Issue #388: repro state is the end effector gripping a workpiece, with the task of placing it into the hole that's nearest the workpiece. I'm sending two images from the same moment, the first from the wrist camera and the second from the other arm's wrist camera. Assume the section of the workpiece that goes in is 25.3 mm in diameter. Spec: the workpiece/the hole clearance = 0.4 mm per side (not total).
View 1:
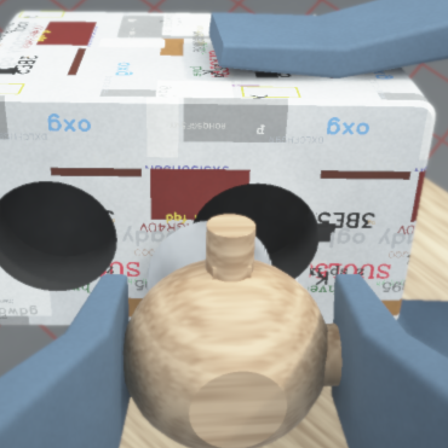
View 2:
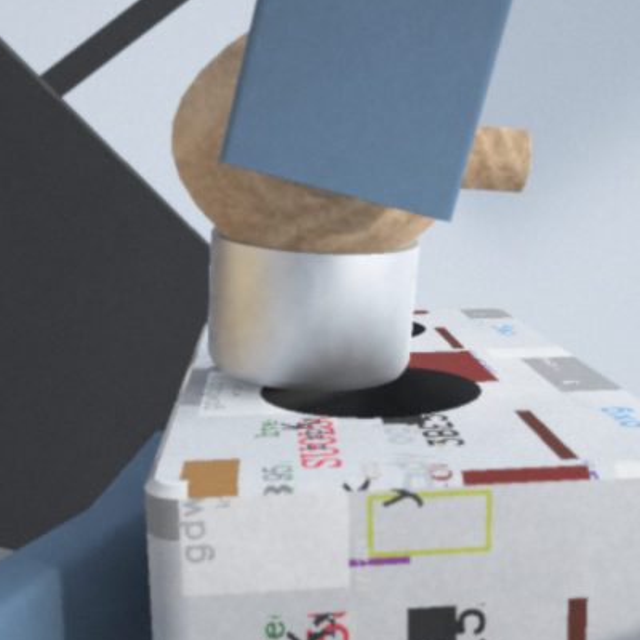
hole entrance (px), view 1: (254, 240)
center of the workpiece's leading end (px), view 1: (208, 273)
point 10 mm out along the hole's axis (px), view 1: (258, 268)
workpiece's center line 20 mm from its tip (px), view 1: (221, 331)
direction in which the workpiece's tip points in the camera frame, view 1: [-0.09, -0.40, 0.91]
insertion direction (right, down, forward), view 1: [-0.01, -0.46, 0.89]
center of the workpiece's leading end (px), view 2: (308, 360)
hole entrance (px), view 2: (370, 389)
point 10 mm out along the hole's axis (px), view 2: (370, 305)
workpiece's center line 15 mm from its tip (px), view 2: (315, 243)
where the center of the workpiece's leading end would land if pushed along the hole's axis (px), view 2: (308, 374)
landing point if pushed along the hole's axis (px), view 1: (208, 268)
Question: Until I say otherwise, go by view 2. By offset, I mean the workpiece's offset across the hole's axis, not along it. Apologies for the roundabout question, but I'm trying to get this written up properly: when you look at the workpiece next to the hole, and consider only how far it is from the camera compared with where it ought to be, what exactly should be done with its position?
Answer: Move it closer to the camera
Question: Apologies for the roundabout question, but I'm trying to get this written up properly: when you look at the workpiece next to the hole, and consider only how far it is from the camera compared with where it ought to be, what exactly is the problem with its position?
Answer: It's too far from the camera
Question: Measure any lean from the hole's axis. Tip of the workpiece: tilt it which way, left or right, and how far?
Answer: 5° to the right
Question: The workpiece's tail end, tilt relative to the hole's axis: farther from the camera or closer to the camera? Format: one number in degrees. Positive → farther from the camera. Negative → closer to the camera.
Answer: -4
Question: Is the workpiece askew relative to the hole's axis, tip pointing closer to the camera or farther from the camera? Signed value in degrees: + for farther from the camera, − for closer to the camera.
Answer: 4
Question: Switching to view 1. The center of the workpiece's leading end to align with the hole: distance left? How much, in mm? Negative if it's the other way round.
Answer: -9.8
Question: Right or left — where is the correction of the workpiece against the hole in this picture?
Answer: Right
